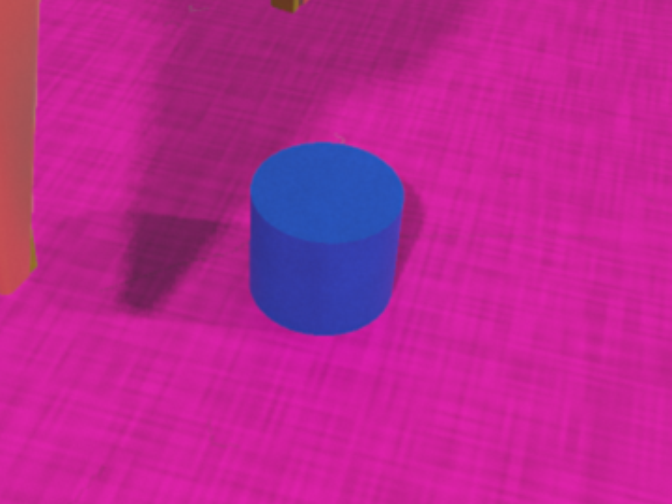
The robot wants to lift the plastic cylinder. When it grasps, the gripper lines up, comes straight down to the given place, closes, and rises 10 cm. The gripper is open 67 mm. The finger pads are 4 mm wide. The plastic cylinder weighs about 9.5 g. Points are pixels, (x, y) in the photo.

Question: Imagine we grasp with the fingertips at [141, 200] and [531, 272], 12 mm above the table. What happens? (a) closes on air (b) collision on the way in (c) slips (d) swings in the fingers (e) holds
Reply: e
